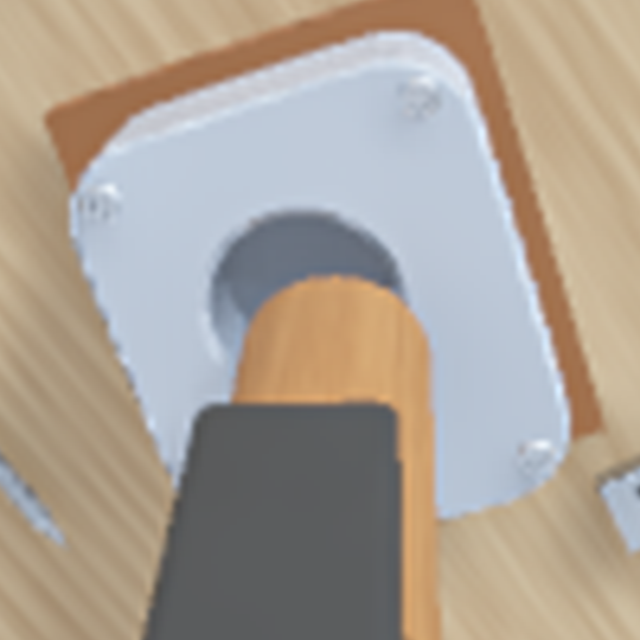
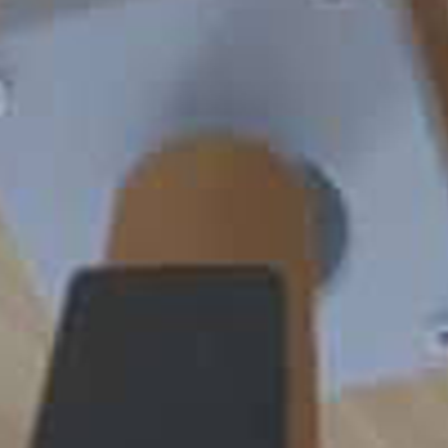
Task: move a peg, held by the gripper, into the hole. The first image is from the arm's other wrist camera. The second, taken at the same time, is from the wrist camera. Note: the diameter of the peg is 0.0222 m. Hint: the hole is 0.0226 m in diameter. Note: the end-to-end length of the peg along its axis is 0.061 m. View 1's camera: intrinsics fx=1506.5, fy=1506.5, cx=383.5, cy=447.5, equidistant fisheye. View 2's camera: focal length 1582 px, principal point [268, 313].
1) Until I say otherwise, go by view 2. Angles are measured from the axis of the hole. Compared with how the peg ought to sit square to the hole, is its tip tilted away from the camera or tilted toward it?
Away from the camera

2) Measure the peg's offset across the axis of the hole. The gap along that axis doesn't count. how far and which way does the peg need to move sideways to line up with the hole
4.5 mm right

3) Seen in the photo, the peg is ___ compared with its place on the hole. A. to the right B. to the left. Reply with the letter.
B

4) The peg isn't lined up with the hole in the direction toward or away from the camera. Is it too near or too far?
Too near
